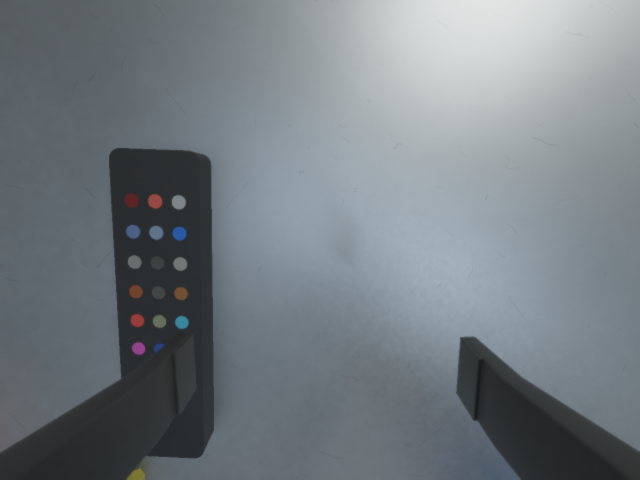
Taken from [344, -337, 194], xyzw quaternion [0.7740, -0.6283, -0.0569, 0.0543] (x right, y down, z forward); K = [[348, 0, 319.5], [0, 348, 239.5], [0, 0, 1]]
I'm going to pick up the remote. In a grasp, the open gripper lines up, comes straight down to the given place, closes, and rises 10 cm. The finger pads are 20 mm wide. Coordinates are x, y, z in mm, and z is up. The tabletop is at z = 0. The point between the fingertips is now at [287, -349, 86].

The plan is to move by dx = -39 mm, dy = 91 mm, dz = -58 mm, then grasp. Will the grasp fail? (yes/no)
yes
